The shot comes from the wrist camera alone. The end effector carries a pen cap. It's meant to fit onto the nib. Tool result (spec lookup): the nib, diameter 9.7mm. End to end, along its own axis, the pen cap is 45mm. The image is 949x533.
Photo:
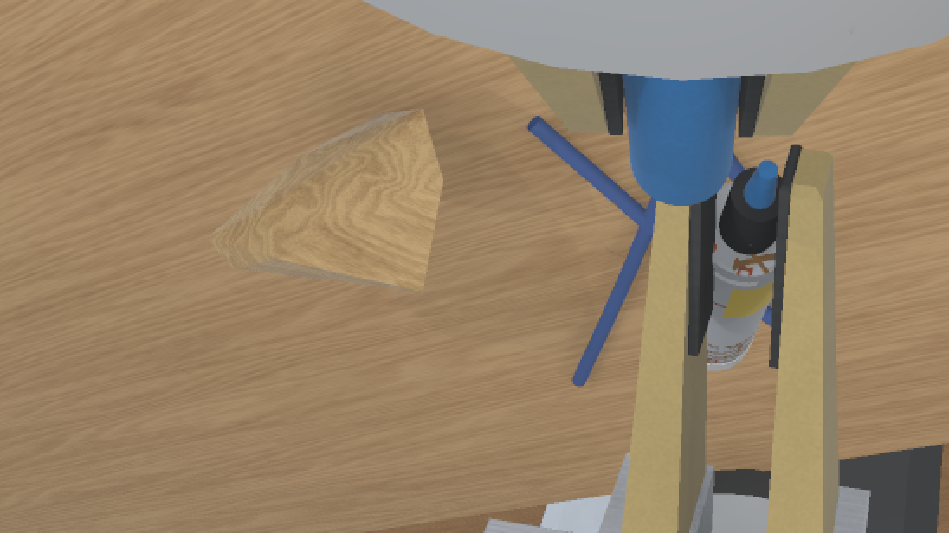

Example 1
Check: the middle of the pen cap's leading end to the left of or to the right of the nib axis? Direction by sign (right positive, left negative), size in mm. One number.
-12.2
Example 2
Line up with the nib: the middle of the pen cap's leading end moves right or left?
right
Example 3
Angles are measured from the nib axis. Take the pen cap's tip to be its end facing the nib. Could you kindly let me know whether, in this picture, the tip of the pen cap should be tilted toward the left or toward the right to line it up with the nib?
The tip should be tilted toward the left.
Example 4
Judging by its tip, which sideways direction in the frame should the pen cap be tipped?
Left
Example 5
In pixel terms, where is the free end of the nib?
(767, 169)
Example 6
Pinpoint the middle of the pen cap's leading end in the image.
(681, 158)
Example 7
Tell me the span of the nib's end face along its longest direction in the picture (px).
20
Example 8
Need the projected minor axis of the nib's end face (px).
19
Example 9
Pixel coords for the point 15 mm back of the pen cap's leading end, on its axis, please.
(681, 117)
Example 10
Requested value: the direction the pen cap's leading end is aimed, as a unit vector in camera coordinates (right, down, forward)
[-0.01, 0.37, 0.93]
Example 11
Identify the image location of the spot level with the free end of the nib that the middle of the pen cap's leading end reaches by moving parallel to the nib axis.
(680, 166)
